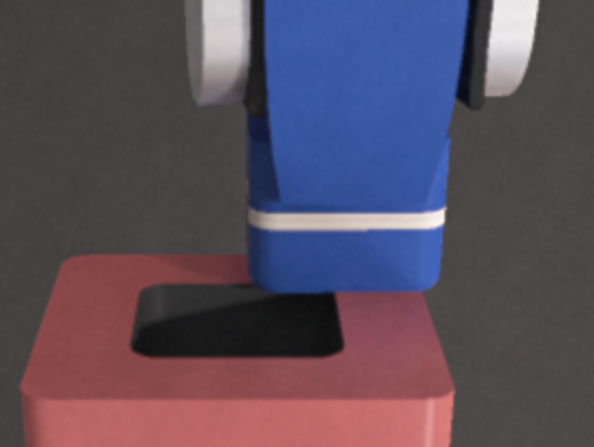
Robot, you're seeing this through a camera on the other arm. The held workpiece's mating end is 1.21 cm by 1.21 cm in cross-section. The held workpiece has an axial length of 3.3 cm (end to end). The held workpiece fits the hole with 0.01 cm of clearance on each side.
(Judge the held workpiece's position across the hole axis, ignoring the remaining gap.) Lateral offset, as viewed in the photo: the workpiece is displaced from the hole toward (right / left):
Right
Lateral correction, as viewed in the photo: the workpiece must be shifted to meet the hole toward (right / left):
Left
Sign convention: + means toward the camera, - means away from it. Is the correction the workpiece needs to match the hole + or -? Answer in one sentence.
The correction is +.
